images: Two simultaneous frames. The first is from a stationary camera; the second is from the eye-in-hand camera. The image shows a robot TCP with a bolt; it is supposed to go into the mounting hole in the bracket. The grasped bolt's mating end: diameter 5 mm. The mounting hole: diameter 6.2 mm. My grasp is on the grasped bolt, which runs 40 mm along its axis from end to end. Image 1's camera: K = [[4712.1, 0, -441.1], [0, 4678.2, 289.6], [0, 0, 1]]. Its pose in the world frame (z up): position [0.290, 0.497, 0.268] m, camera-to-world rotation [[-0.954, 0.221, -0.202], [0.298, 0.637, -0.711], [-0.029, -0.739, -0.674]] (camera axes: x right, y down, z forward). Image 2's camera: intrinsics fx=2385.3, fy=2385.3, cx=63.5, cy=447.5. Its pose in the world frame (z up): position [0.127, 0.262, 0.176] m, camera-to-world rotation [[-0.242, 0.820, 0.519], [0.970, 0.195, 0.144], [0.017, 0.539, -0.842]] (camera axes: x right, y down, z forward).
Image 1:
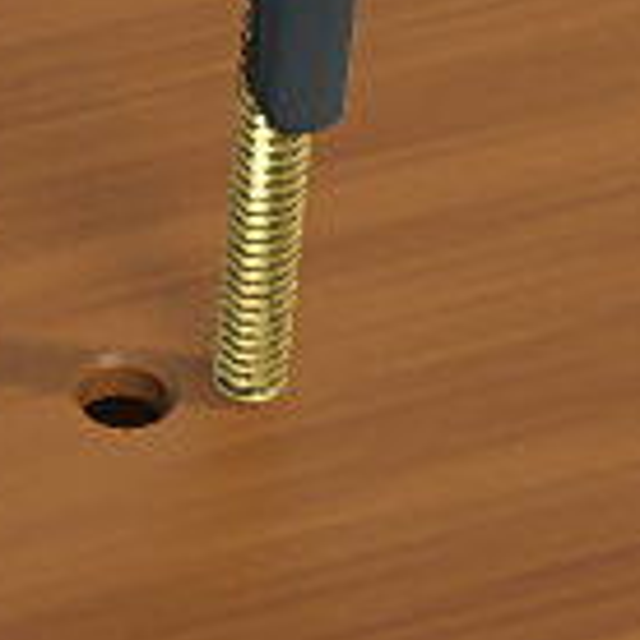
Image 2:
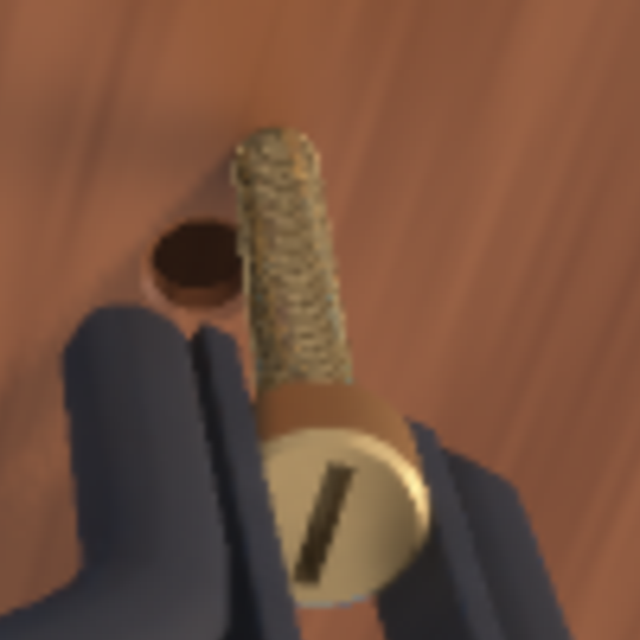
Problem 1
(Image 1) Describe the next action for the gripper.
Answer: Swing the bolt's back end 3 deg toward the viewer, pivoting on its leading end. Shift the bolt 8.2 mm to the left and 1.6 mm toward the viewer. Then push it straight in.
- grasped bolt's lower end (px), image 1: (249, 381)
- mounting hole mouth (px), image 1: (124, 390)
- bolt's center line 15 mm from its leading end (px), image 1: (265, 207)
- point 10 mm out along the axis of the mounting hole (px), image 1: (132, 281)
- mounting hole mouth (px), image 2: (201, 271)
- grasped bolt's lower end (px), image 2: (275, 162)
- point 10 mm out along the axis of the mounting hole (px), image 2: (213, 354)
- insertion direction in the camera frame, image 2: [-0.02, -0.54, 0.84]
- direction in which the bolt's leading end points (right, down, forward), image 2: [0.02, -0.51, 0.86]
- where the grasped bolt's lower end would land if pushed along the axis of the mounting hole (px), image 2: (274, 160)
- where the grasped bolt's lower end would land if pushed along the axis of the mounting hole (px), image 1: (249, 384)
